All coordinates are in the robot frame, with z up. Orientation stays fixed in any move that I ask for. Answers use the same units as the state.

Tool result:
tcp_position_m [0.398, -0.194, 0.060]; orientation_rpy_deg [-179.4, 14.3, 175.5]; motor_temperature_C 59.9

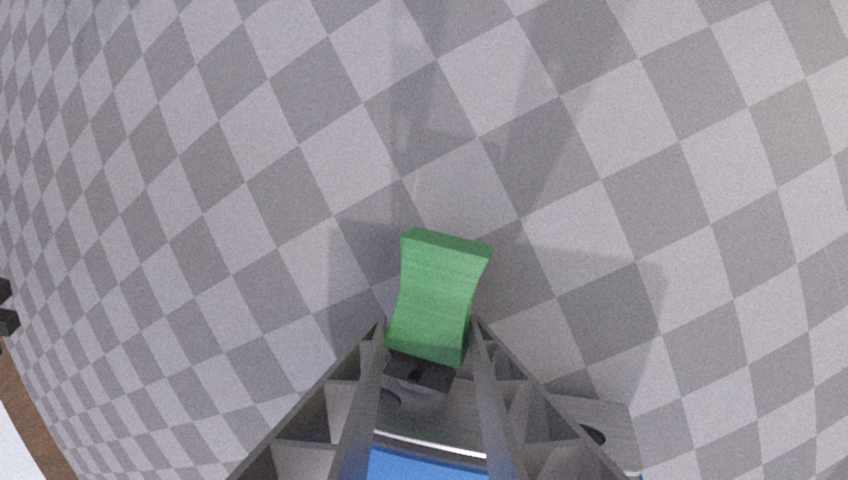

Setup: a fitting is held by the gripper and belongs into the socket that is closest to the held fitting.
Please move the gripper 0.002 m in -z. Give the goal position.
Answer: [0.398, -0.194, 0.058]
